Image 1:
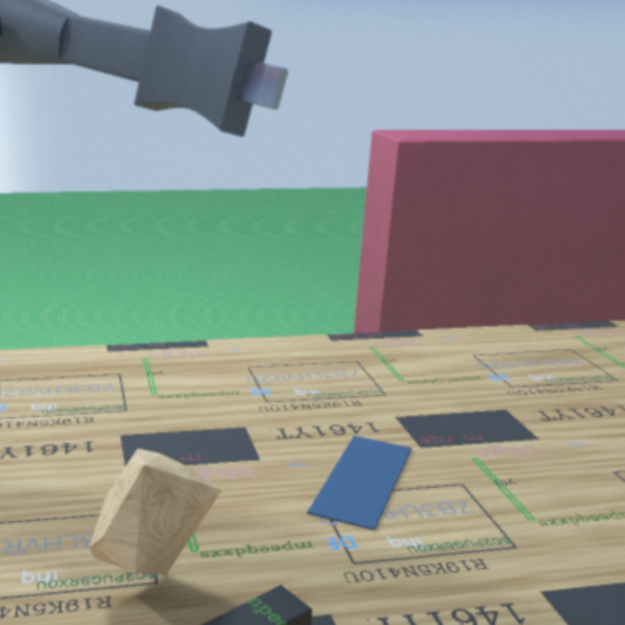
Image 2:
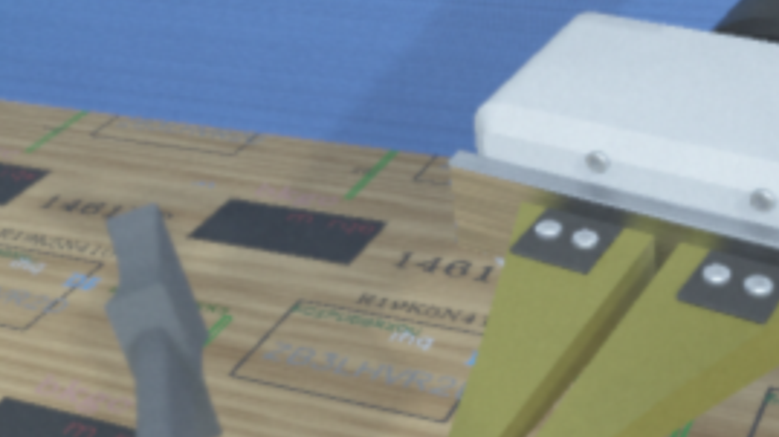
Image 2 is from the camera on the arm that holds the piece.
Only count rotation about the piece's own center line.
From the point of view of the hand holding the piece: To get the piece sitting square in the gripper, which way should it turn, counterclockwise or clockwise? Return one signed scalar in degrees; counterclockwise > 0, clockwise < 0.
-20
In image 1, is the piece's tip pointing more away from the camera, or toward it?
toward
